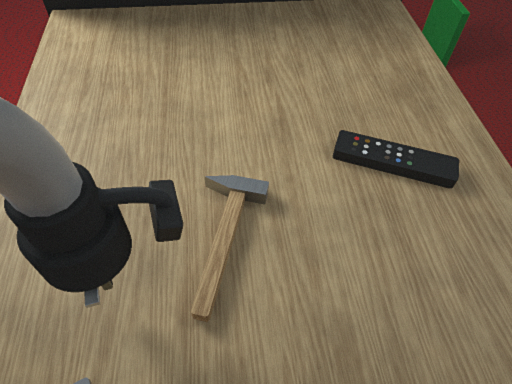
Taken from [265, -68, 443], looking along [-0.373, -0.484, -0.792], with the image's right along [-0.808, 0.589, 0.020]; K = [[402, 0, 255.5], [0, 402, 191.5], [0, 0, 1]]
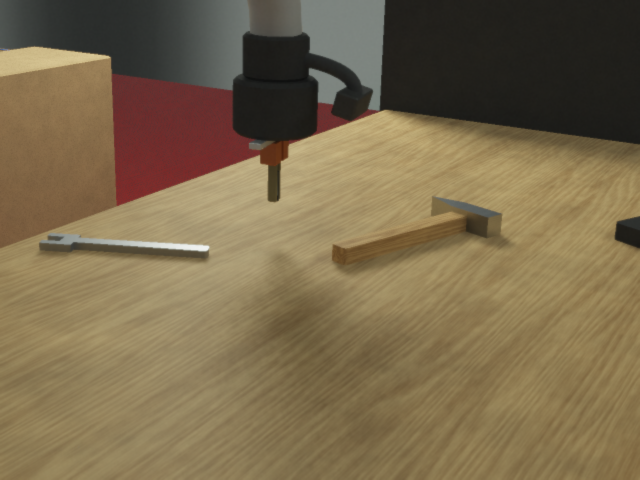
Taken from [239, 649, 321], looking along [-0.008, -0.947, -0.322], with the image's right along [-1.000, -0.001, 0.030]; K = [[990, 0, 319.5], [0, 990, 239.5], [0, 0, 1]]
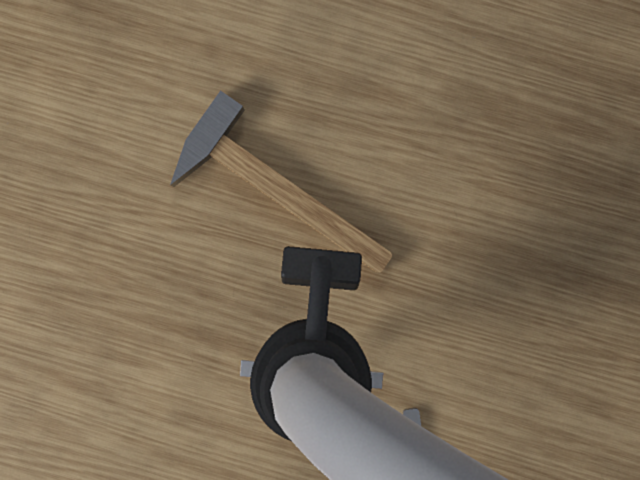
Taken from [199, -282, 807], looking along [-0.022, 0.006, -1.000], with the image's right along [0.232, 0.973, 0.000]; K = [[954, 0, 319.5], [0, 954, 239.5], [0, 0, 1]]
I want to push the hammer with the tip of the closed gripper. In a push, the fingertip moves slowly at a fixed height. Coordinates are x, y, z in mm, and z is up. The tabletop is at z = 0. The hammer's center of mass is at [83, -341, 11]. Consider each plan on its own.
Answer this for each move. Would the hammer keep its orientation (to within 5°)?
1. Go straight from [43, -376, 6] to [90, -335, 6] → Yes
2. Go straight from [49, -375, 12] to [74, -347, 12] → Yes
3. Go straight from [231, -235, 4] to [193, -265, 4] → Yes
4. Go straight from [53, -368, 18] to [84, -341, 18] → Yes
